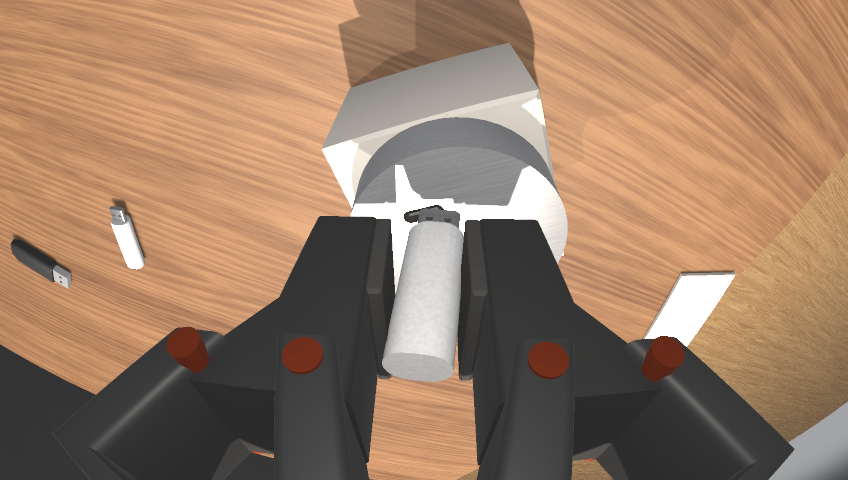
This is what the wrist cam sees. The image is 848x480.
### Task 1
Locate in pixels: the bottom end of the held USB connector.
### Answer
[439, 213]
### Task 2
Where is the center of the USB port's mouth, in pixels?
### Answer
[423, 213]
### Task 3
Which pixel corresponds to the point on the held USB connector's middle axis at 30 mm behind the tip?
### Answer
[422, 336]
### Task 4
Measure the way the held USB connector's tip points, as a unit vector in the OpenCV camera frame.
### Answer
[0.13, -0.68, 0.73]
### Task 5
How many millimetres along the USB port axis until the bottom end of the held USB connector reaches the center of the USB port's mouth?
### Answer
3.7 mm
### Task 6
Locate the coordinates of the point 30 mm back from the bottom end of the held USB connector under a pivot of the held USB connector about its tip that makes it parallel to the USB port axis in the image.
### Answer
[441, 334]
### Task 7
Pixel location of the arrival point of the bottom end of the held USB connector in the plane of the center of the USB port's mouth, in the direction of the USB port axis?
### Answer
[439, 202]
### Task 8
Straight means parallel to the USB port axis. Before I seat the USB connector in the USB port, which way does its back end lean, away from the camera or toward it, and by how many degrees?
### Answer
Away from the camera, by 2 degrees.
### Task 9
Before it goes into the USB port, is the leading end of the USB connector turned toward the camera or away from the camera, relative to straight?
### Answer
toward
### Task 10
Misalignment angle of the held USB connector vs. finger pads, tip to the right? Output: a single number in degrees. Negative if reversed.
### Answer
6
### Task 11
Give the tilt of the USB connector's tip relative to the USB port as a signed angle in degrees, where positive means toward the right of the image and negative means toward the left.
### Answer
+6°
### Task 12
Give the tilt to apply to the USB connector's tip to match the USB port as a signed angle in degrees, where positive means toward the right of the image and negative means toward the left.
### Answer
-6°
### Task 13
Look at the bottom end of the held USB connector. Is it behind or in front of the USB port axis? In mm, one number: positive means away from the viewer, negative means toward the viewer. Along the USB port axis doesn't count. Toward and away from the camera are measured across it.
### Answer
-3.0
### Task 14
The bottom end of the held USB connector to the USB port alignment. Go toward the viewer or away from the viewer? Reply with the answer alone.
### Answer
away
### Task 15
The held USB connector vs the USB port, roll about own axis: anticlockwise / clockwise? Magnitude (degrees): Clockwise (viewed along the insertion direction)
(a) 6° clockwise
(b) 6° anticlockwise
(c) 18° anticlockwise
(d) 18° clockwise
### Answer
d
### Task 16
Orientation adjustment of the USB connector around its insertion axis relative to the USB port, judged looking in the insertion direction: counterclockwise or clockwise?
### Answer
counterclockwise
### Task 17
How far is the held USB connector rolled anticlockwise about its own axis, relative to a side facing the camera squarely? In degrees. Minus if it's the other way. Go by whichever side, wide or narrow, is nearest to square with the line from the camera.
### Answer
4
